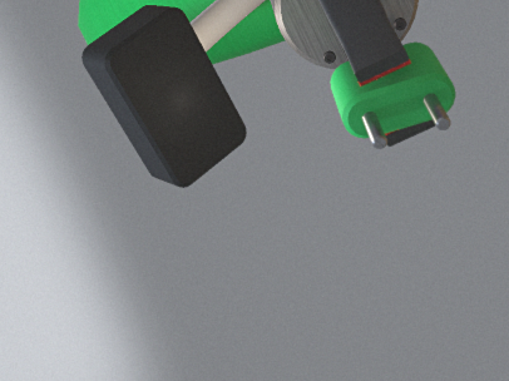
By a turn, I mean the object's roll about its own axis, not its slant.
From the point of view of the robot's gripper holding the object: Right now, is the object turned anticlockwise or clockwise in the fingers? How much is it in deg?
8.8° anticlockwise

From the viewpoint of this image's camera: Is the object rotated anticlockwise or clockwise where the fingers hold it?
Clockwise

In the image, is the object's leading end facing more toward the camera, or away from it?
Toward

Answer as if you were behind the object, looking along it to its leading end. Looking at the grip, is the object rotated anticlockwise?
Yes
